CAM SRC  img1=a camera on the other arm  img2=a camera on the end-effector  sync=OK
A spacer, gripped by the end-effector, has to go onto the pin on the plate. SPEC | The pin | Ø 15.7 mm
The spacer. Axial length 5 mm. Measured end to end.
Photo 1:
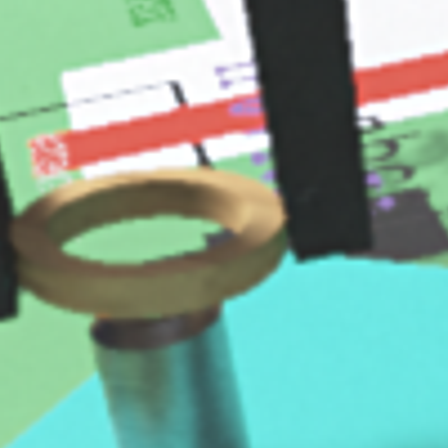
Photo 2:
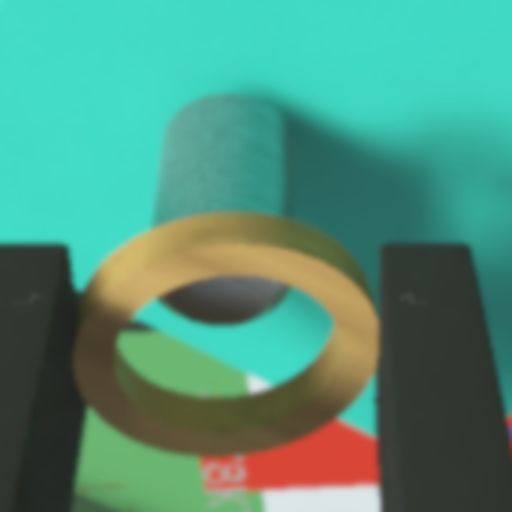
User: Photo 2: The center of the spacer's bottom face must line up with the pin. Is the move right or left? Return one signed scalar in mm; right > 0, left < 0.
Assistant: -0.9
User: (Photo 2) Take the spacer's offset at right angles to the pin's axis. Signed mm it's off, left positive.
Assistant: -0.9 mm
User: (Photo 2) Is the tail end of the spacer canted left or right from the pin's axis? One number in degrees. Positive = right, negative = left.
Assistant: 6.4
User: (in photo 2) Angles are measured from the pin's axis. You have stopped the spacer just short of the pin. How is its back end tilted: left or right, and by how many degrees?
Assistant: Right, 6.4°
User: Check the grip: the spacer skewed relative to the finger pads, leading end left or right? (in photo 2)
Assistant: Left
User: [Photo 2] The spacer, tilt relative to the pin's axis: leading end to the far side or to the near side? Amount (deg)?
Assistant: 0.6° to the near side
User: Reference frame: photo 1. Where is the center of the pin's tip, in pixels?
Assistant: (152, 303)
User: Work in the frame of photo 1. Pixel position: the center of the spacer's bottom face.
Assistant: (151, 258)
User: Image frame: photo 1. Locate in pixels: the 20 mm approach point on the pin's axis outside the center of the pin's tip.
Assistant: (116, 140)
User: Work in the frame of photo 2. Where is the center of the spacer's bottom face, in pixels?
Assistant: (225, 321)
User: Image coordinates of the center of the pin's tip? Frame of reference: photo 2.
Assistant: (218, 287)
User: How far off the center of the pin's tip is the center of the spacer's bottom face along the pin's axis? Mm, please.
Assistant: 5.3 mm
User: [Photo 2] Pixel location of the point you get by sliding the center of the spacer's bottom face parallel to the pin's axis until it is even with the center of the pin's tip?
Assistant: (227, 285)
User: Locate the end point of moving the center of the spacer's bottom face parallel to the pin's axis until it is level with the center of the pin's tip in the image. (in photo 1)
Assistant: (160, 300)
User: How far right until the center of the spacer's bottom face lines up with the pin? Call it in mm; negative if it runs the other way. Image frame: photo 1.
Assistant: -1.0
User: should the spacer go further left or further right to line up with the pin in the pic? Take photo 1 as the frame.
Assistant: further left
